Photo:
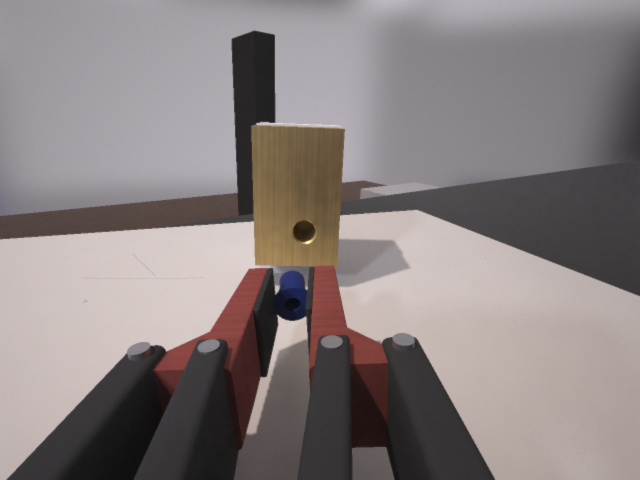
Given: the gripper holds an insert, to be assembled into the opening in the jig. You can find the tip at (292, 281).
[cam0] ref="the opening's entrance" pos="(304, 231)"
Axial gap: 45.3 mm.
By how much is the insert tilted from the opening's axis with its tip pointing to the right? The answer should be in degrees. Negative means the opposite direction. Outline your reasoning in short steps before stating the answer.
Tip at (292, 281)
10 mm back along its center line: (292, 294)
If it were straight, that would be at (290, 293)
The difference has a component of 1.8 px to the right
At about 2.76 px/mm, that's 1.8 / 2.76 = 0.7 mm
Its rear end leans asin(0.7 / 10) = 4° that way, so its tip points to the left
=> -4
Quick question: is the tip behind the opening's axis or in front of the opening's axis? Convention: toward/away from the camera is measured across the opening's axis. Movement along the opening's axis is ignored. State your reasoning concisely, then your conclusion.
Tip at (292, 281), opening at (304, 231)
Gap along the axis ≈ 45.3 mm
Pushed straight in, it lands at (296, 243)
Its miss has a component of 11.8 px away from the viewer
Scale that way ≈ 1.86 px/mm
Offset = 11.8 / 1.86 = 6.3 mm
=> behind
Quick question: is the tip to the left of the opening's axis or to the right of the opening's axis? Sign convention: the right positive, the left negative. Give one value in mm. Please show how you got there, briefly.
Tip at (292, 281), opening at (304, 231)
Gap along the axis ≈ 45.3 mm
Pushed straight in, it lands at (296, 243)
Its miss has a component of 7.1 px to the left
Scale that way ≈ 1.97 px/mm
Offset = 7.1 / 1.97 = 3.6 mm
=> -3.6
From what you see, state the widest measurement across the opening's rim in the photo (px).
23 px
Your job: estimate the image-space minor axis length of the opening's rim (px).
21 px
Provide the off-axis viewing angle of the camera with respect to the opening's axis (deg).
18°
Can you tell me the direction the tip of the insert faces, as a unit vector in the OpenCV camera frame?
[-0.09, -0.36, 0.93]
